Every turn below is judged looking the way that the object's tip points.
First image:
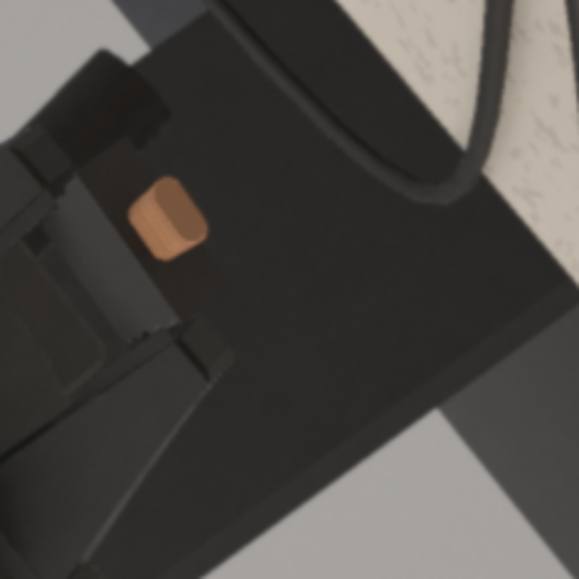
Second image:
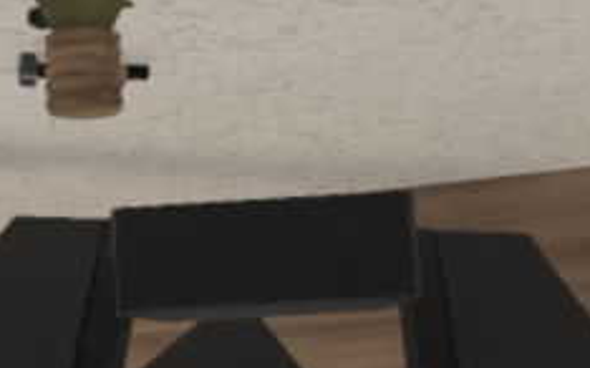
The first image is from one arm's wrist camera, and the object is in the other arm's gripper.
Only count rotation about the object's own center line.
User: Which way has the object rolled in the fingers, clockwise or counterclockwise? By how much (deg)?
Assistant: 5° counterclockwise
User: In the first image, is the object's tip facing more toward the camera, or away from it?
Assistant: toward
